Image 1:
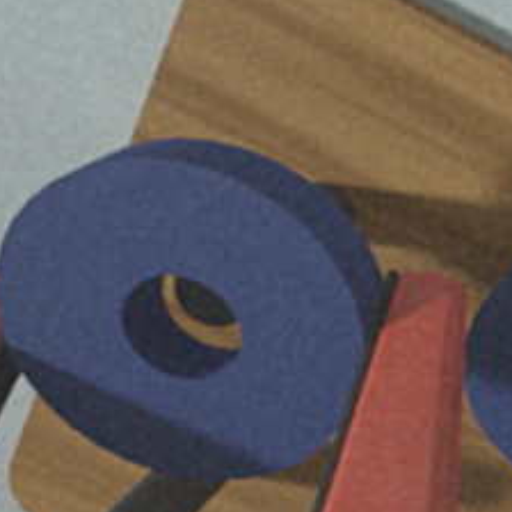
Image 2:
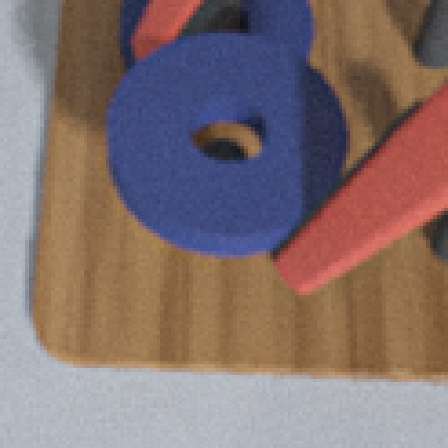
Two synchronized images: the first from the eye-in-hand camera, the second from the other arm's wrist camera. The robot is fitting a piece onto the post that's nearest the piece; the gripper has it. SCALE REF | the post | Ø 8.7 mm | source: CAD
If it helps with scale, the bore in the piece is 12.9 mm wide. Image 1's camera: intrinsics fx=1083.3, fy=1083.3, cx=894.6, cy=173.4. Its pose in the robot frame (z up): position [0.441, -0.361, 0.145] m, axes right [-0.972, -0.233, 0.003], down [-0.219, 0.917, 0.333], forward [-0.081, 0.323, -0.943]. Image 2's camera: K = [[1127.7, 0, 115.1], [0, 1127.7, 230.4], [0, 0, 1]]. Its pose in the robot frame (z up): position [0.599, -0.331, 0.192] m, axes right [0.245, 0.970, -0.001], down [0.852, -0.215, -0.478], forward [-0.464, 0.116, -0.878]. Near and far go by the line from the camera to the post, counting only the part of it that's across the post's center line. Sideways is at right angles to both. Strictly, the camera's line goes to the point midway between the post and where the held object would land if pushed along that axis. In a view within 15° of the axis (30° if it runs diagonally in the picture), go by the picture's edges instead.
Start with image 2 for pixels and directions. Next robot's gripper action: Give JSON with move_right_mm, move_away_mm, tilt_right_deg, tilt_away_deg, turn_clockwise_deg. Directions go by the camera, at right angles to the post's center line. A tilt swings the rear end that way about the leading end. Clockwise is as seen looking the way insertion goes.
{"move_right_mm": 0.2, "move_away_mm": -1.1, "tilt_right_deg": 0, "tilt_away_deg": 0, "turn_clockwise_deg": 0}
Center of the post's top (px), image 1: (211, 293)
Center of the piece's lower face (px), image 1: (219, 299)
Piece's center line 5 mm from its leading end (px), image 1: (193, 318)
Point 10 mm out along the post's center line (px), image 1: (156, 334)
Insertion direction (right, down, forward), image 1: [0.00, -0.33, 0.94]
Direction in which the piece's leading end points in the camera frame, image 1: [0.00, -0.33, 0.94]
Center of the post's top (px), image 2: (224, 159)
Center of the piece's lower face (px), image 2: (224, 153)
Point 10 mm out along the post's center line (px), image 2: (229, 126)
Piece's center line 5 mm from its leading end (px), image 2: (226, 136)
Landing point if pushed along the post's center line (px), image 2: (224, 153)
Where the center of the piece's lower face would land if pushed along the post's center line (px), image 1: (220, 298)
